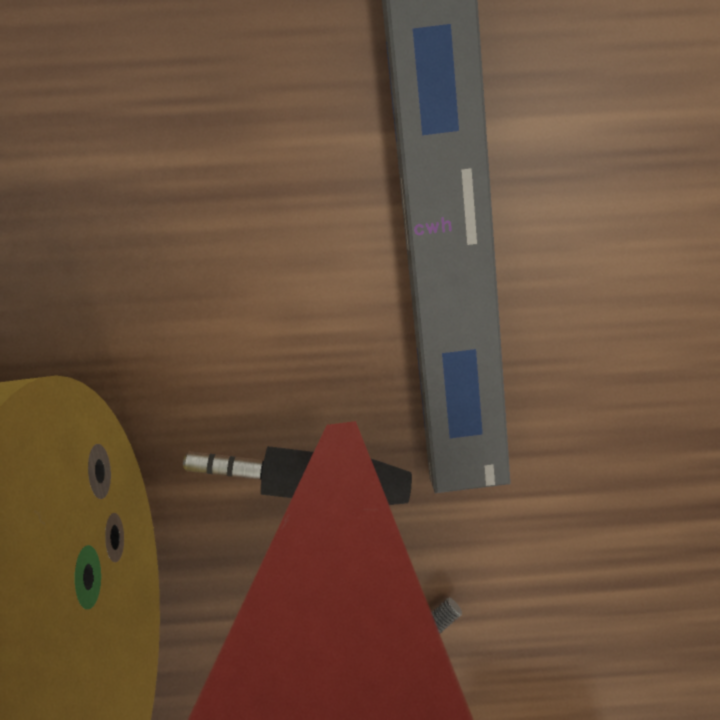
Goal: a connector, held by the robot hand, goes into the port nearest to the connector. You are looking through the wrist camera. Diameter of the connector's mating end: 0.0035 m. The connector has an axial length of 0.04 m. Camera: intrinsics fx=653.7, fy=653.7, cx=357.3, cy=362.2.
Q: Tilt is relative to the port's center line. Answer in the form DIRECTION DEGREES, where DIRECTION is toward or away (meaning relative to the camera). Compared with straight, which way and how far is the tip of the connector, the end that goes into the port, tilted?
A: toward 3.6

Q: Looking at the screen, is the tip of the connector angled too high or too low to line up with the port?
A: Too high
